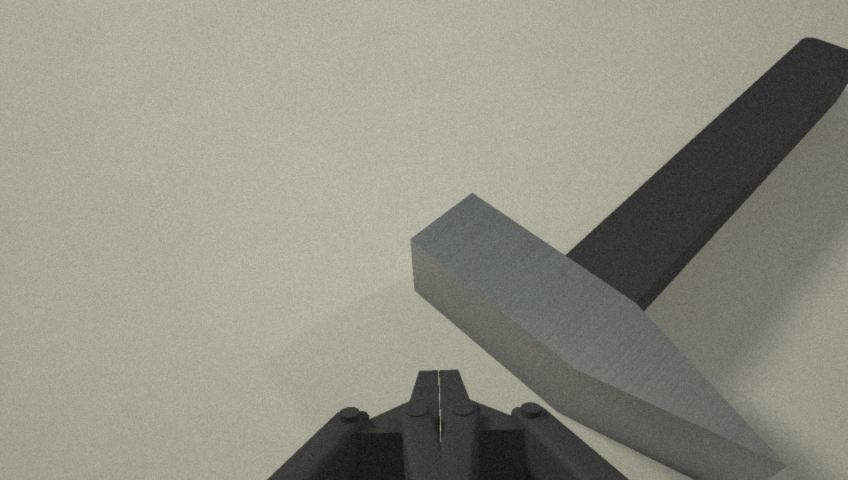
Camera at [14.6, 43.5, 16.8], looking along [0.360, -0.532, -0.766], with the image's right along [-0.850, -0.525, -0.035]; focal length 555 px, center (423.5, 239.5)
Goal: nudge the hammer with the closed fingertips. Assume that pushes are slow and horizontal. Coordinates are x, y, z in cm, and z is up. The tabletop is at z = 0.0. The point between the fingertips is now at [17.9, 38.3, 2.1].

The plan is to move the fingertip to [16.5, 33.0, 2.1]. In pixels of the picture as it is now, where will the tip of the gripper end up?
[561, 293]

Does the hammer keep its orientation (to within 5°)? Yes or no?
Yes

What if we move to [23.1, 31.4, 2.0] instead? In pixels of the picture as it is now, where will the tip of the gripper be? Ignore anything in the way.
[413, 192]

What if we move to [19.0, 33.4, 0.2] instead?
[484, 301]
